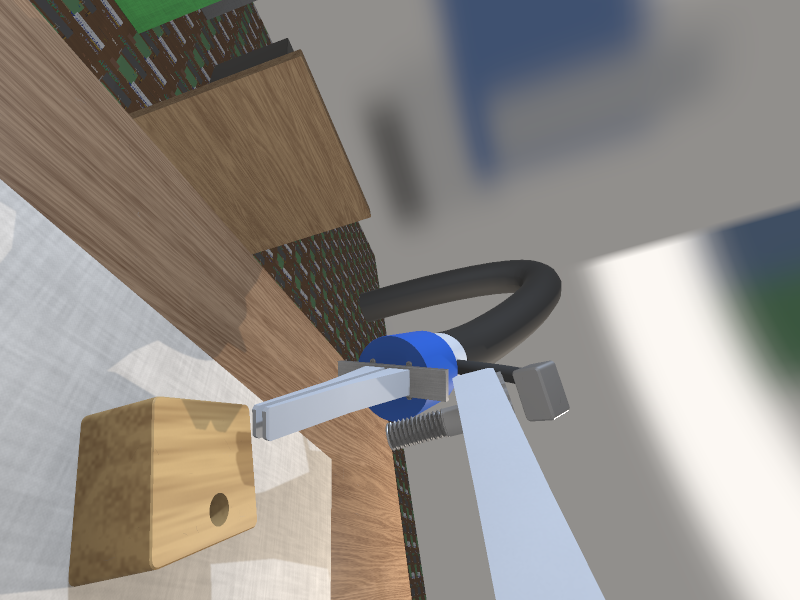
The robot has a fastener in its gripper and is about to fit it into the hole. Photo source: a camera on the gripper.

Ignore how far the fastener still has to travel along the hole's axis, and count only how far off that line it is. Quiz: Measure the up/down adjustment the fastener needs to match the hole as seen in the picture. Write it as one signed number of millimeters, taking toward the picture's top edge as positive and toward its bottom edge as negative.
-13 mm
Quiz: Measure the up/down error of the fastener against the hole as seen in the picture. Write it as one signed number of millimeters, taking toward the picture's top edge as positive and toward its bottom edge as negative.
+13 mm
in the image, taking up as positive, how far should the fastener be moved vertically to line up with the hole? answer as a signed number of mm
-13 mm
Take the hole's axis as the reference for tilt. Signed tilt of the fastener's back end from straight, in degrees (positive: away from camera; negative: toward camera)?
-2°
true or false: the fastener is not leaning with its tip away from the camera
false
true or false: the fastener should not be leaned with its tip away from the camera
true
